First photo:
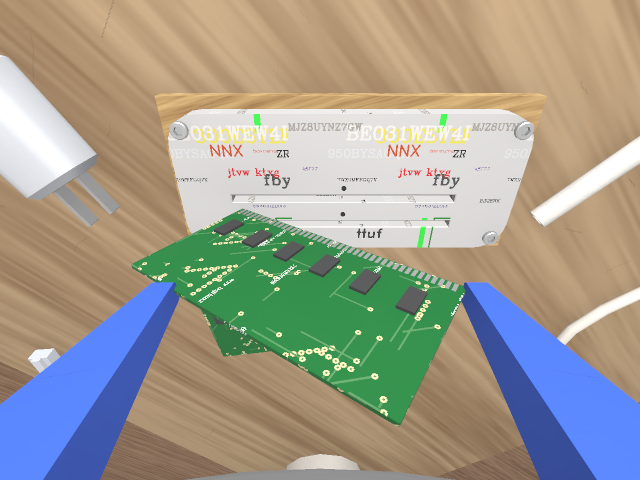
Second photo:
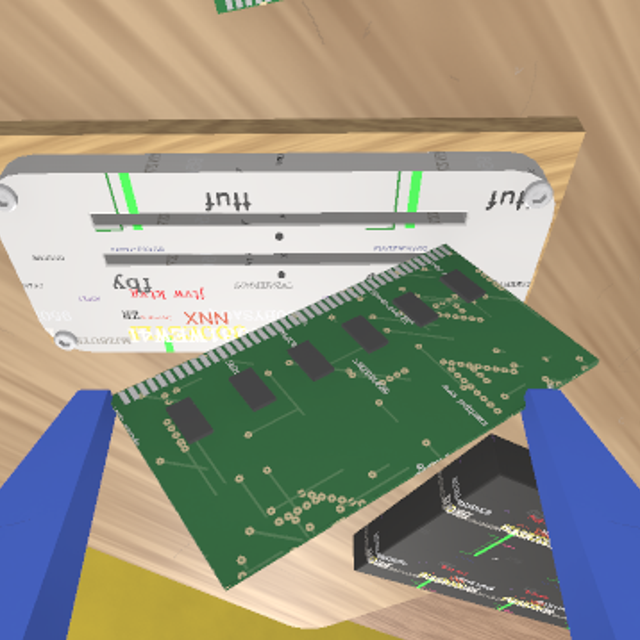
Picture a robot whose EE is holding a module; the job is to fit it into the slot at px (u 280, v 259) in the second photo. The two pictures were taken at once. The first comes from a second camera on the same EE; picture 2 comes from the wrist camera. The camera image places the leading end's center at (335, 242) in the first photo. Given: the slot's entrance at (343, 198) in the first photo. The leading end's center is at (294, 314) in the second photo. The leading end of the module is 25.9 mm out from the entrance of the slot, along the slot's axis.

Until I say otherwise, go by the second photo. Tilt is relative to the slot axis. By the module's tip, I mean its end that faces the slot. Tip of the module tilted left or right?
Left

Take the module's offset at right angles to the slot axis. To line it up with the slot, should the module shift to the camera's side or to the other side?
the other side

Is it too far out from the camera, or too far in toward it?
Too far in toward the camera, 4.6 mm.

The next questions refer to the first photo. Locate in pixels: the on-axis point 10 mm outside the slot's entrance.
(344, 210)

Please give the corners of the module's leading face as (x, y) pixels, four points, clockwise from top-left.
(246, 209), (459, 284), (458, 288), (247, 213)

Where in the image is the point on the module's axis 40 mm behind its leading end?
(254, 307)

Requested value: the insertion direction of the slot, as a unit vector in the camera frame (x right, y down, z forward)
[0.00, -0.53, 0.85]

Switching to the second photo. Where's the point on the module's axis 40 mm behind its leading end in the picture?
(408, 432)

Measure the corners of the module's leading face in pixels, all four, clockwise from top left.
(116, 392), (438, 246), (437, 251), (118, 397)

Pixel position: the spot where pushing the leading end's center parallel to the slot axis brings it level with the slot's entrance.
(296, 245)

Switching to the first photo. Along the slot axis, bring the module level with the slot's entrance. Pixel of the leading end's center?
(332, 208)
